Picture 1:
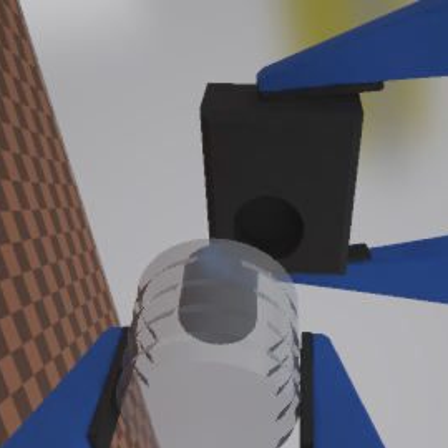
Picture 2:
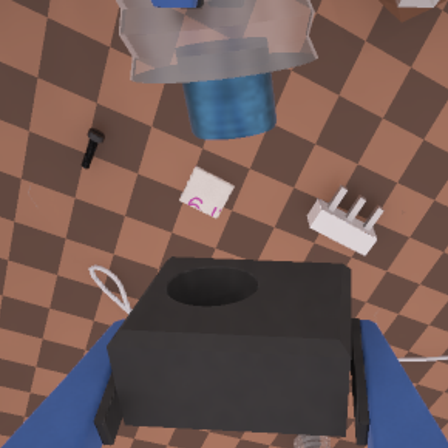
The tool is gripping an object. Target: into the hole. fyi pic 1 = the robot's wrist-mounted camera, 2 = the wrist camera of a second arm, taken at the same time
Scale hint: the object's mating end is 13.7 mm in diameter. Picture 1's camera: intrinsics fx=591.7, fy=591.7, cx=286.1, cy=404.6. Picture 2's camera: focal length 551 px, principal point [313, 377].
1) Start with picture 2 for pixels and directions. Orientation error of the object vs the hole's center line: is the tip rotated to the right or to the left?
Right
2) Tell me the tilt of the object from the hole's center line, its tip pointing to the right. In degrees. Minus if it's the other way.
+6
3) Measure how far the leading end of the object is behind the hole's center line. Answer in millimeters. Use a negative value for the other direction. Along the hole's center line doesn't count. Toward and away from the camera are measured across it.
+7
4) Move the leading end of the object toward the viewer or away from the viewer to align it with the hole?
Toward
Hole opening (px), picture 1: [267, 230]
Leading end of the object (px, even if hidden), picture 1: [221, 272]
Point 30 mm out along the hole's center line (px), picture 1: [263, 312]
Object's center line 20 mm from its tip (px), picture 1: [214, 350]
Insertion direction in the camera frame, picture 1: [0.01, -0.71, 0.70]
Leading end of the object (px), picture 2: [235, 129]
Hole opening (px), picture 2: [212, 284]
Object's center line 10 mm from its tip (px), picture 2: [223, 58]
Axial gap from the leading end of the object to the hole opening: 24 mm
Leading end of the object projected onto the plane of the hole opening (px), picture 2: [243, 266]
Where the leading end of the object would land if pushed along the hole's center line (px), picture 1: [230, 211]
